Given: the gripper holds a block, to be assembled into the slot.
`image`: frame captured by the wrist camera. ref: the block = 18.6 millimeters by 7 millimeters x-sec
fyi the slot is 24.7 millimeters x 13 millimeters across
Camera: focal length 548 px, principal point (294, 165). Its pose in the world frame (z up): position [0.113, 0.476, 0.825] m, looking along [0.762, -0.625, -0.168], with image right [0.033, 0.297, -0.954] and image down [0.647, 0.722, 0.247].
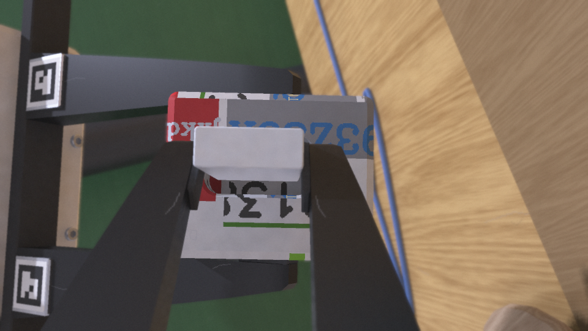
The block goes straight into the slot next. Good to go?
Yes. It's lined up and straight, so push it straight in.
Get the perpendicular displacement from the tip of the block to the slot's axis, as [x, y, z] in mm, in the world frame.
[0.0, 0.0, 0.0]
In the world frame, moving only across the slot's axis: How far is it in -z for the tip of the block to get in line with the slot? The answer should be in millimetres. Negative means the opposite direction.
0.0
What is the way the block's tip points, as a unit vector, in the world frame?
[0.82, -0.56, -0.13]
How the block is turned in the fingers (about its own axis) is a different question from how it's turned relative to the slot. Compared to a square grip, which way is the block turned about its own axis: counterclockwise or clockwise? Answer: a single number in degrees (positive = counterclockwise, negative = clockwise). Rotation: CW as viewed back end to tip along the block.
0
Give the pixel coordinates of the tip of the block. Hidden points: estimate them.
(257, 165)
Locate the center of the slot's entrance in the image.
(258, 165)
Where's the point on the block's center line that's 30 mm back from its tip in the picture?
(249, 148)
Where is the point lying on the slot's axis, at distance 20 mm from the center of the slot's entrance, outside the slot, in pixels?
(253, 156)
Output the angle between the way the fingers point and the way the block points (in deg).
45 degrees
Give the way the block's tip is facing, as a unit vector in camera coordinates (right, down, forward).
[-0.02, 0.10, 1.00]
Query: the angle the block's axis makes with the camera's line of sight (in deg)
6 degrees
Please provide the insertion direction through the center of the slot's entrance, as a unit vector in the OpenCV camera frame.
[-0.02, 0.10, 1.00]
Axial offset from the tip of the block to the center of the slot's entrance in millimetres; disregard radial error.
Hard to tell from nearly end-on: roughly 0 to 11 mm. A side view would settle it.
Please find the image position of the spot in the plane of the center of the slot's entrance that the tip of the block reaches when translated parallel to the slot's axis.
(258, 165)
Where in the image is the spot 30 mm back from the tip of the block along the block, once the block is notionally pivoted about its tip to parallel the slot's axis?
(249, 148)
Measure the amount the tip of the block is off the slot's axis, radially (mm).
0.0 mm
